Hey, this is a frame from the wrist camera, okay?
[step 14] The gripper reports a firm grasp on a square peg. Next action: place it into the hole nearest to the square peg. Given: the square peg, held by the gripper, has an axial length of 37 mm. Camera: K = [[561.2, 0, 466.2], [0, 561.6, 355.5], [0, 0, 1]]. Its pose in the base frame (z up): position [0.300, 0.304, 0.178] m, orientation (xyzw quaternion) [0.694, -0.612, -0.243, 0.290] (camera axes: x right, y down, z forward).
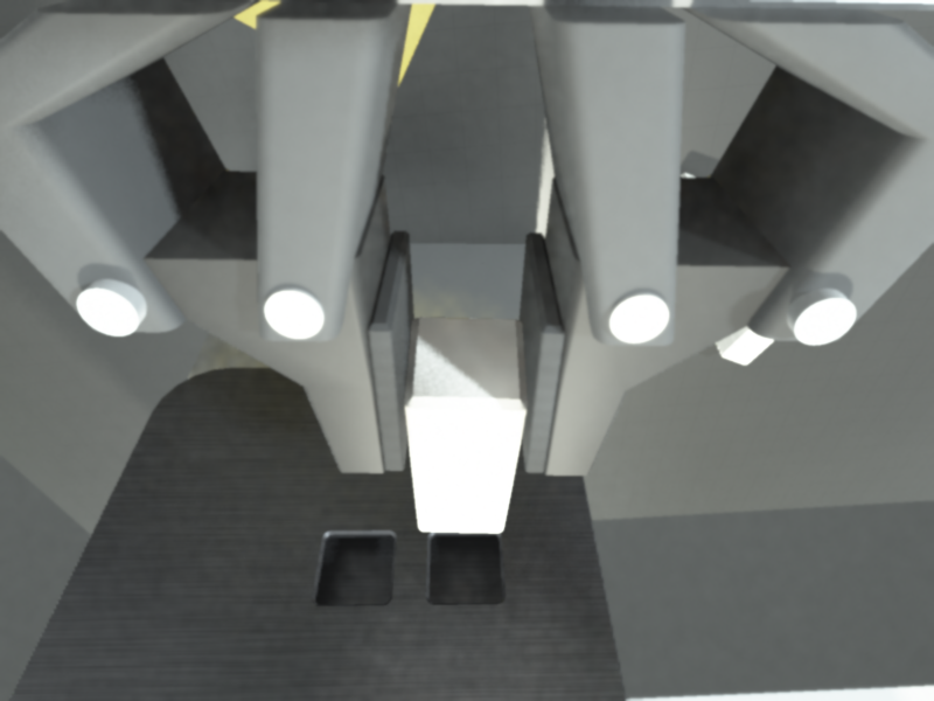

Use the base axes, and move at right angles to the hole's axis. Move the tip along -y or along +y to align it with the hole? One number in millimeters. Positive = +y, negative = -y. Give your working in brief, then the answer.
Move right ≈ 1.0 mm, along [0.11, -0.99, 0.04]
Move to the far side ≈ -0.9 mm, along [0.00, -0.04, -1.00]
y: 1.0 × -0.99 + -0.9 × -0.04 = -1.0 mm
So: -1.0
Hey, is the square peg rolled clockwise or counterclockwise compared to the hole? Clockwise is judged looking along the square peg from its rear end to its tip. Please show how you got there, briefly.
Across its tip, its midline runs from (426, 493) to (496, 495)
Matched to the hole, that would run from (426, 494) to (496, 494)
So it's rolled about 2° clockwise
So: clockwise
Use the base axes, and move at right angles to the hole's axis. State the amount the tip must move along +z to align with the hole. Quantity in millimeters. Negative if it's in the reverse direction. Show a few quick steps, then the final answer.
Move right ≈ 1.0 mm, along [0.11, -0.99, 0.04]
Move to the far side ≈ -0.9 mm, along [0.00, -0.04, -1.00]
z: 1.0 × 0.04 + -0.9 × -1.0 = 0.9 mm
So: 0.9
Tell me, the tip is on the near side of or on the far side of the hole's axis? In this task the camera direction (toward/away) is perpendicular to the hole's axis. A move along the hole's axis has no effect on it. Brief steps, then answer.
Tip at (461, 494), hole at (465, 565)
Gap along the axis ≈ 24.1 mm
Pushed straight in, it lands at (460, 560)
Its miss has a component of 4.5 px to the far side
Scale that way ≈ 4.93 px/mm
Offset = 4.5 / 4.93 = 0.9 mm
So: far side
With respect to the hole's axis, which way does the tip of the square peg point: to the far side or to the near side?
far side
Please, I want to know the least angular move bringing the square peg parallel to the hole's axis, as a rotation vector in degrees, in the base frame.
[-1, 7, 0]
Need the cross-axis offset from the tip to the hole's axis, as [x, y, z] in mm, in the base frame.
[0.1, -1.0, 0.9]
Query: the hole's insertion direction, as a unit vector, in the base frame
[-0.99, -0.11, 0.00]
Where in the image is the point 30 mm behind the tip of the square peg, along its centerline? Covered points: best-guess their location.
(465, 391)
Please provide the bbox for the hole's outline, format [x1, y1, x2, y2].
[428, 532, 503, 602]
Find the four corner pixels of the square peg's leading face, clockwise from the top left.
(428, 462), (495, 463), (497, 529), (424, 527)
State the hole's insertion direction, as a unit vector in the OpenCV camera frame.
[-0.02, 0.71, 0.70]
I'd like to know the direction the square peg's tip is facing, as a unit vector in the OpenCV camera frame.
[-0.02, 0.62, 0.78]
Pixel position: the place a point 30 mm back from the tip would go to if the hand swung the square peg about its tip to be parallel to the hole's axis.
(463, 368)
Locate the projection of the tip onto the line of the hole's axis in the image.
(467, 499)
